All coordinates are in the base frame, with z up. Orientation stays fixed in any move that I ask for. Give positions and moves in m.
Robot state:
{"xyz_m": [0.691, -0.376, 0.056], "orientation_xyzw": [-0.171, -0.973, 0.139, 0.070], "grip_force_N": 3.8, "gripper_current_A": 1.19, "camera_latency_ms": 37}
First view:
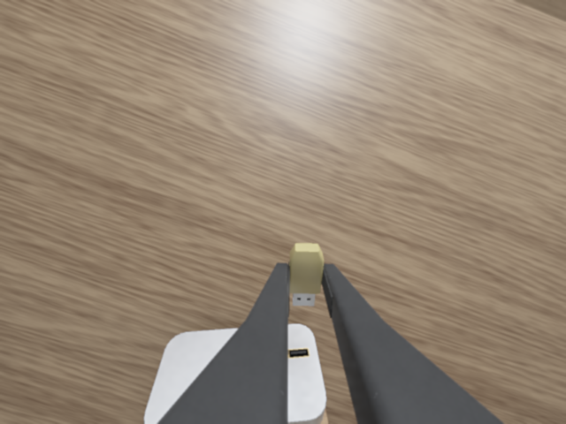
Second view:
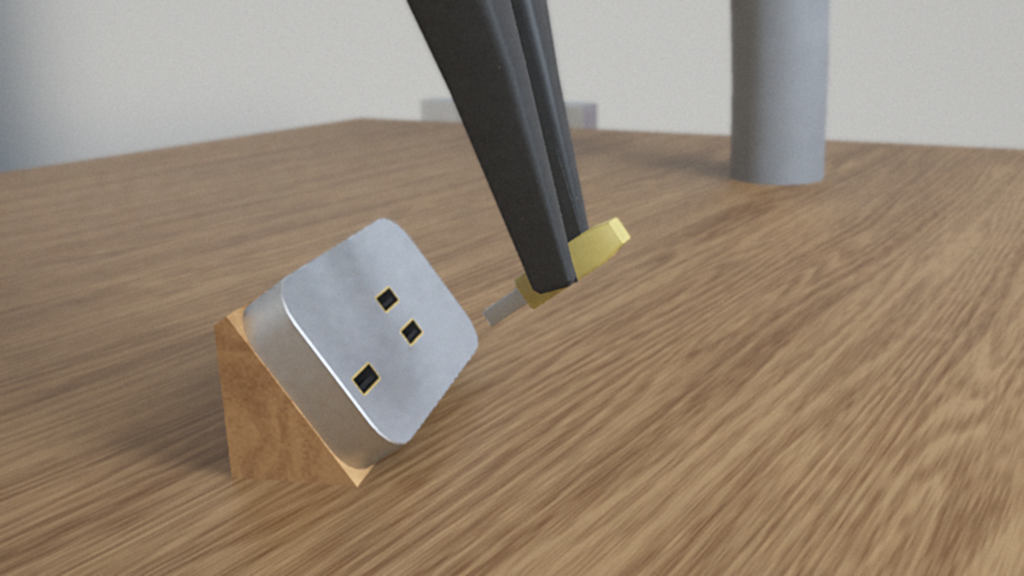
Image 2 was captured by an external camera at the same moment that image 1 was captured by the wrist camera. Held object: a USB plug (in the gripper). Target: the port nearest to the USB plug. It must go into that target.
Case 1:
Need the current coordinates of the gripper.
[0.691, -0.376, 0.056]
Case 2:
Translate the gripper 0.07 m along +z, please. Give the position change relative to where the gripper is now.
[0.000, 0.000, 0.070]
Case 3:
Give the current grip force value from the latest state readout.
3.8 N
